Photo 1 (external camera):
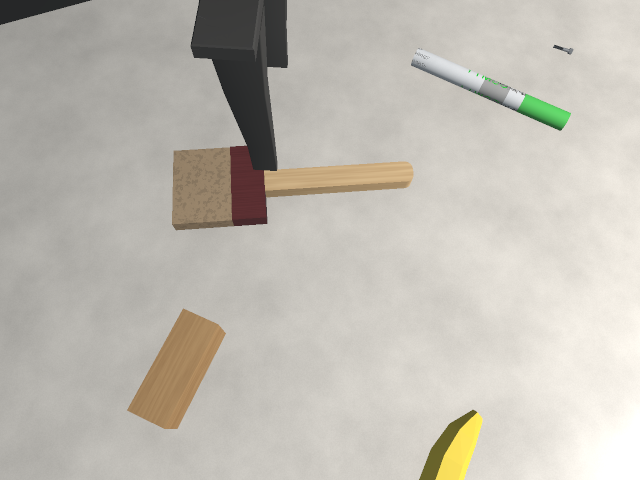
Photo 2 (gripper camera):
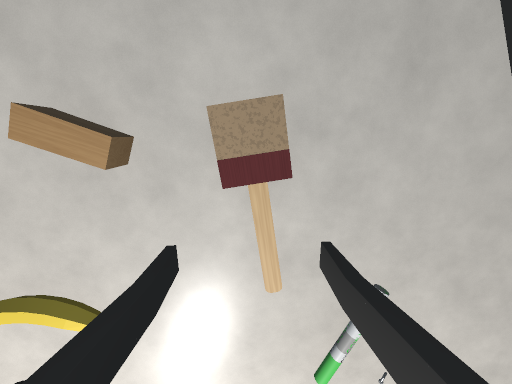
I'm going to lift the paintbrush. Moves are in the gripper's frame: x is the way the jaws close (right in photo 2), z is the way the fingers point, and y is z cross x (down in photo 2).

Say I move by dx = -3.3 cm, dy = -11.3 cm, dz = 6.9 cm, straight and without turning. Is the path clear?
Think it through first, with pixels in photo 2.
Path of the gripper's tip: [249, 256] to [194, 42]
Height above the table: 11.3 cm to 4.4 cm
Nothing is in the way.
Answer: Yes.

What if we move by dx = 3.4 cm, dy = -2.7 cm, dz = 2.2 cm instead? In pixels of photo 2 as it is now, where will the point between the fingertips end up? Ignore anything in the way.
[312, 188]

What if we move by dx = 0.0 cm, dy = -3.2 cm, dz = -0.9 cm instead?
[248, 196]

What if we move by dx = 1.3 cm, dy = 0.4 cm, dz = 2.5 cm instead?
[271, 239]

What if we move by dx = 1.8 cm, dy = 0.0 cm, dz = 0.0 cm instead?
[286, 255]
